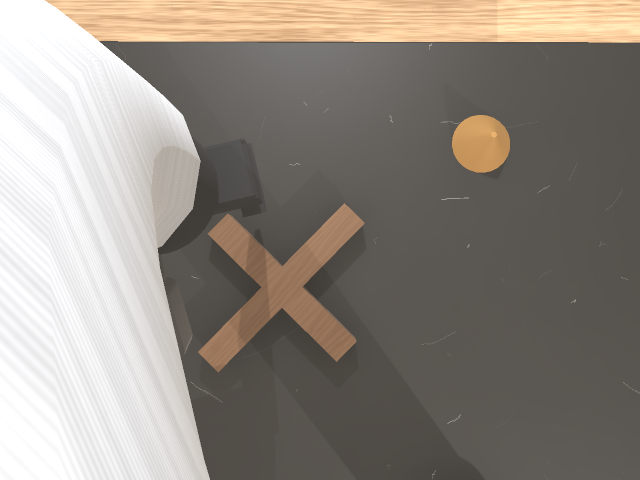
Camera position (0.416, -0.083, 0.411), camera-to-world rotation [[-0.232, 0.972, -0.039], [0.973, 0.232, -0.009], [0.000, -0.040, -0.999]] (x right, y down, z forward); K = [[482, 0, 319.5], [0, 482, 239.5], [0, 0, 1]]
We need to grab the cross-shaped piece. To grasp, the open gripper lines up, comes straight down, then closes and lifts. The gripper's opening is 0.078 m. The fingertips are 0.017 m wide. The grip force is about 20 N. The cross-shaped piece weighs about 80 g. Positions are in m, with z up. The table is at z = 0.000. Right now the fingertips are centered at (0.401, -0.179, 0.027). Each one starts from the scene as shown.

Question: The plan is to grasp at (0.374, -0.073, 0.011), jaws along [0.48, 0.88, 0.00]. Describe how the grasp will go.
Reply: It's held firmly, and lifts cleanly.

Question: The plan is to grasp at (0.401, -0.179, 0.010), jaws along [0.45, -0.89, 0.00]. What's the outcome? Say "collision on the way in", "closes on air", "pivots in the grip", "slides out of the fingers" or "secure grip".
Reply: slides out of the fingers

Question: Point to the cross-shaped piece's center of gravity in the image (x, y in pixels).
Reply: (282, 286)

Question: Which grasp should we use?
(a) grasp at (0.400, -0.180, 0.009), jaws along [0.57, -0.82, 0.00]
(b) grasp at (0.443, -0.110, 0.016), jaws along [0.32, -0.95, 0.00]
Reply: (b)

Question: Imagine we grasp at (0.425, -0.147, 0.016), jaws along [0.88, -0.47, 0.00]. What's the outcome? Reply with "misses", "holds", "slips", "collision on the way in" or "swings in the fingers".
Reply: holds

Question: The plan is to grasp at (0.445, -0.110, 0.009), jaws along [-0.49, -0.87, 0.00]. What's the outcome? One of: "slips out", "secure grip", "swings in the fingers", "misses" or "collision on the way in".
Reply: collision on the way in

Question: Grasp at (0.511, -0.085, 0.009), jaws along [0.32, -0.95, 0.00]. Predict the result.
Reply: A finger hits the cross-shaped piece on the way in.

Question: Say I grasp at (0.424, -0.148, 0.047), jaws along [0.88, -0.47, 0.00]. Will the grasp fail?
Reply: Yes.

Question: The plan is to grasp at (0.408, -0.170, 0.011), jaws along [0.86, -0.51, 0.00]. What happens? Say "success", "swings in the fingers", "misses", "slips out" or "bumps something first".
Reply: success

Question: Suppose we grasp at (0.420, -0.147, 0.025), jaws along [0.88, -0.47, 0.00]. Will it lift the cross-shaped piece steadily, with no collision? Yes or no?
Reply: No
